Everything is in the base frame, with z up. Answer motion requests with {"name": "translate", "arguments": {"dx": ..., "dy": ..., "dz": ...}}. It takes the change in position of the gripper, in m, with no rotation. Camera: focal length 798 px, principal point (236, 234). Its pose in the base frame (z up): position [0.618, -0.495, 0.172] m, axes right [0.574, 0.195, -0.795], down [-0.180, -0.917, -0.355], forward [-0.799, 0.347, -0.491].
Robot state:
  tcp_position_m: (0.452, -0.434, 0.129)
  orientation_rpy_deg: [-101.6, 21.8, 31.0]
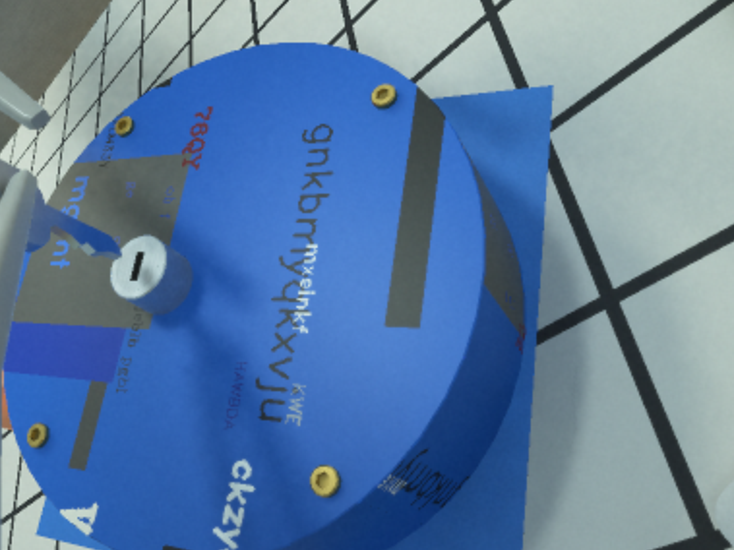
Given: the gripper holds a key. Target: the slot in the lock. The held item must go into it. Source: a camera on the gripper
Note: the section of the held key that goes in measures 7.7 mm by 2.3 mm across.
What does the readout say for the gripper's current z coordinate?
0.129 m
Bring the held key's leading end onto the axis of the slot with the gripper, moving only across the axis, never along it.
{"name": "translate", "arguments": {"dx": 0.000, "dy": 0.000, "dz": 0.000}}
